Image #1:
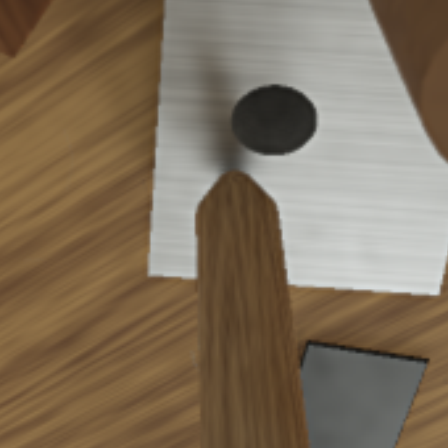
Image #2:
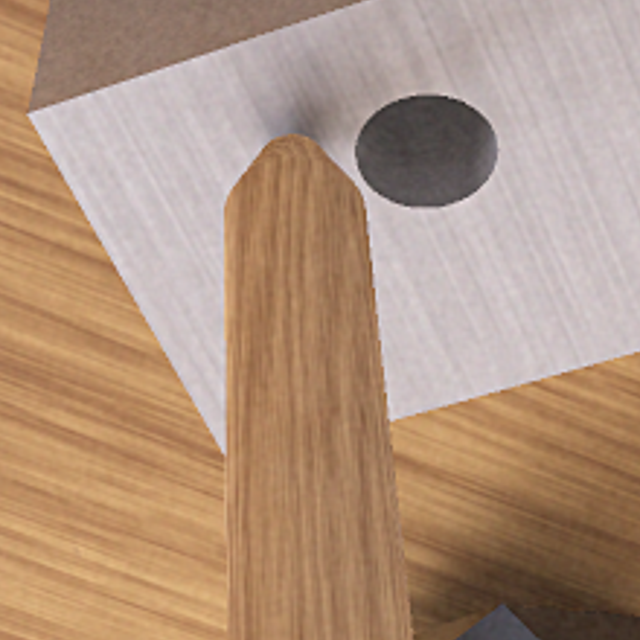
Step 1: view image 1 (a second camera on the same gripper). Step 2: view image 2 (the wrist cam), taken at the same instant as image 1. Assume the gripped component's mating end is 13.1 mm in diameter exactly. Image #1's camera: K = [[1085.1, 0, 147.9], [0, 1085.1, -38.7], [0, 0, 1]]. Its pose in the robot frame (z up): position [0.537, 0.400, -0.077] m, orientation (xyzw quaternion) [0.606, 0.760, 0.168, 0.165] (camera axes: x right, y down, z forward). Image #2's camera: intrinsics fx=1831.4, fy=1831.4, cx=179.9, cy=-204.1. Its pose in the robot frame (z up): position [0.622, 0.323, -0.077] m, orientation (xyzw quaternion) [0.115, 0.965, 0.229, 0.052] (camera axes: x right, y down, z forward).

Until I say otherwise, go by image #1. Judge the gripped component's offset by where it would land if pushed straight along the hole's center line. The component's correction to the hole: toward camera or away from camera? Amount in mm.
Toward camera, 11 mm.

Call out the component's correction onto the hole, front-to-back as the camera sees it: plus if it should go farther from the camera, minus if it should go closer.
-11 mm

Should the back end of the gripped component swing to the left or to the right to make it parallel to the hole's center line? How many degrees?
left, 1 degree

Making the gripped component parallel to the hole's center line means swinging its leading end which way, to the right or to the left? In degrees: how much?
right, 1 degree

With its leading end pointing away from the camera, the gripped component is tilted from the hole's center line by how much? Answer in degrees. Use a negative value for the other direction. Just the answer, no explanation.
1

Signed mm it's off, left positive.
7 mm

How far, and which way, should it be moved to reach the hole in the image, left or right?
7 mm right
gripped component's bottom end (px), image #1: (234, 185)
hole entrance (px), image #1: (274, 121)
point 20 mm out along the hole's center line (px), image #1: (282, 203)
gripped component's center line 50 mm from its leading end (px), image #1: (254, 442)
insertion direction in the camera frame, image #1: [0.05, -0.45, 0.89]
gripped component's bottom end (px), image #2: (291, 159)
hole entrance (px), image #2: (426, 152)
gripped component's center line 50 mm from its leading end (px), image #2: (318, 606)
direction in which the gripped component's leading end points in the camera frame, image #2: [0.02, -0.46, 0.89]
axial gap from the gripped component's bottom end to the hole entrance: 2 mm
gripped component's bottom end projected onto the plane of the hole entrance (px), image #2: (291, 147)
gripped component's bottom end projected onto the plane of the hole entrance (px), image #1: (234, 178)

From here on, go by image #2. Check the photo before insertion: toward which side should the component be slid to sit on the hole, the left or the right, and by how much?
The right, 13 mm

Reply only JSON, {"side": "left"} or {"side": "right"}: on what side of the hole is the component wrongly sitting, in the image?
{"side": "left"}

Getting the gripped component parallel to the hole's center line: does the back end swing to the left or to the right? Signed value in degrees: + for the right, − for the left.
-2
